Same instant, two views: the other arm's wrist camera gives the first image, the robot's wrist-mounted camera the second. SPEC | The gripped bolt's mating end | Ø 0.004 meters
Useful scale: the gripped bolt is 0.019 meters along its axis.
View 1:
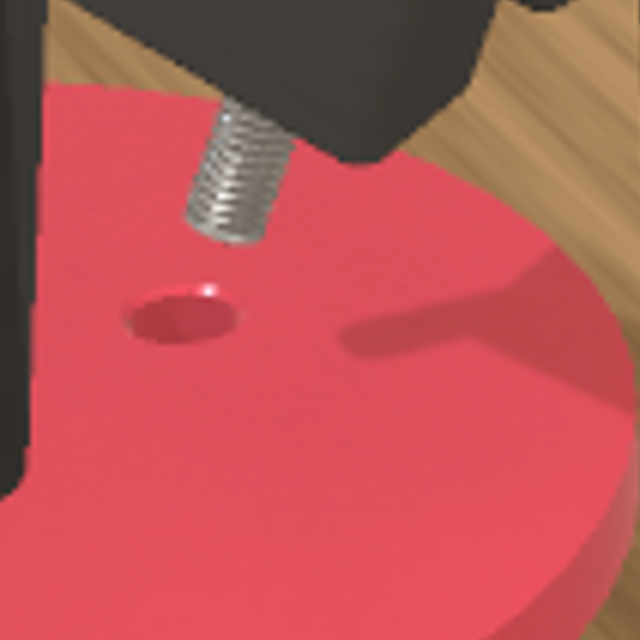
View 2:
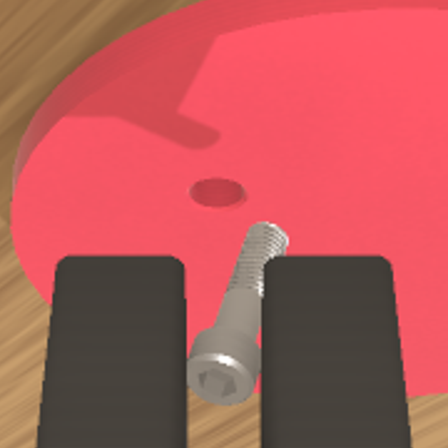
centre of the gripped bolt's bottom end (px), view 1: (222, 227)
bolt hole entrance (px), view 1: (183, 313)
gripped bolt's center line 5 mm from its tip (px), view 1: (254, 130)
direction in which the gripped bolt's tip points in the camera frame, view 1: [-0.31, 0.90, 0.30]
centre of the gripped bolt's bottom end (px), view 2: (267, 237)
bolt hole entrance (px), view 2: (216, 195)
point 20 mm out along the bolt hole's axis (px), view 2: (216, 382)
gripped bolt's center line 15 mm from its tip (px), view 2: (227, 352)
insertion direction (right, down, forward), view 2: [0.00, -0.90, 0.43]
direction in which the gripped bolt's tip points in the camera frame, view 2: [0.24, -0.73, 0.64]
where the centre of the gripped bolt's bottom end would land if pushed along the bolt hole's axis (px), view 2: (266, 163)
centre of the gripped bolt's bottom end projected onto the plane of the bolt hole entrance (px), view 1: (232, 380)

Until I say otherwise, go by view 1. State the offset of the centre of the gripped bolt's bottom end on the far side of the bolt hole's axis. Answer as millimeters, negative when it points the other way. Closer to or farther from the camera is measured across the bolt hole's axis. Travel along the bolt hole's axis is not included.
-6.9

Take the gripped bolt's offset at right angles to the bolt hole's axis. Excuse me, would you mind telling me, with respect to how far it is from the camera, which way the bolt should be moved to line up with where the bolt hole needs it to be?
Farther from the camera

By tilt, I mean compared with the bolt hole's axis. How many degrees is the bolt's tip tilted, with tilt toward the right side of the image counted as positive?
-21°

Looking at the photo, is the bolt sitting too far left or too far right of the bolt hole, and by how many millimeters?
Too far right, 2.1 mm

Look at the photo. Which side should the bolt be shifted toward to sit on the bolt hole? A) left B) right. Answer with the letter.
A
